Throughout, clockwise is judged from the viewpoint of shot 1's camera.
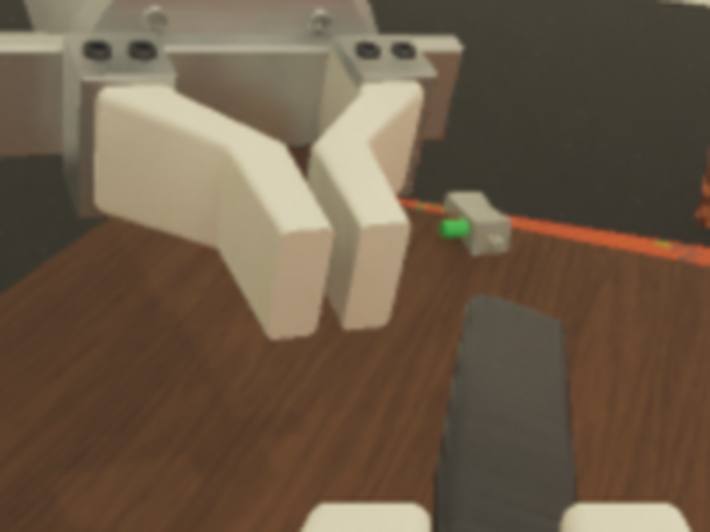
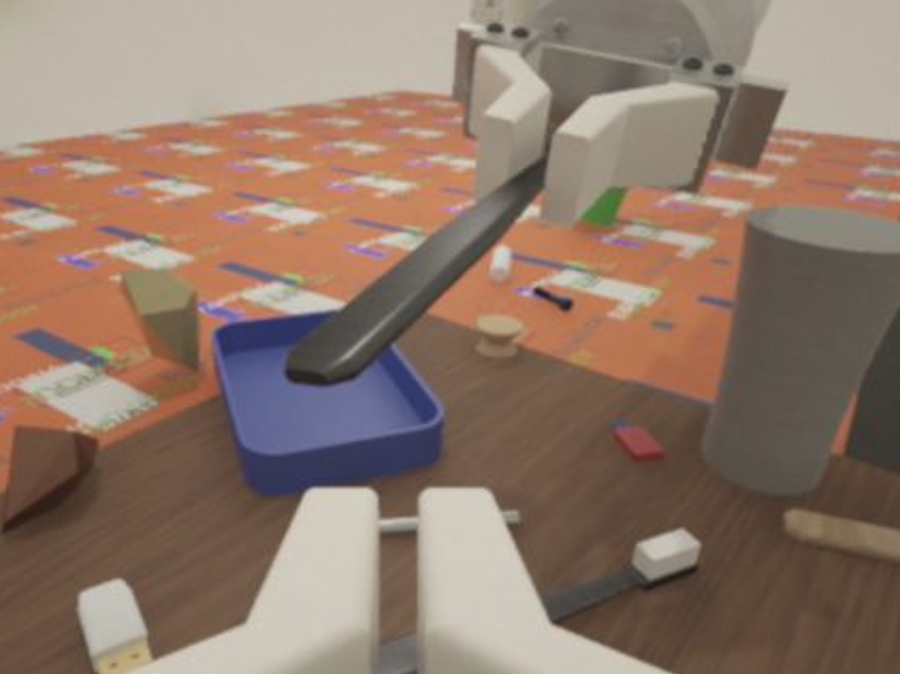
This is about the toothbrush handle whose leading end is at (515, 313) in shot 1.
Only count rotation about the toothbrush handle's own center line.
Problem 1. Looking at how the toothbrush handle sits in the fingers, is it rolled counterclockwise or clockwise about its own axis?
Clockwise

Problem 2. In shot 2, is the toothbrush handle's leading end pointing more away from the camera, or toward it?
Toward
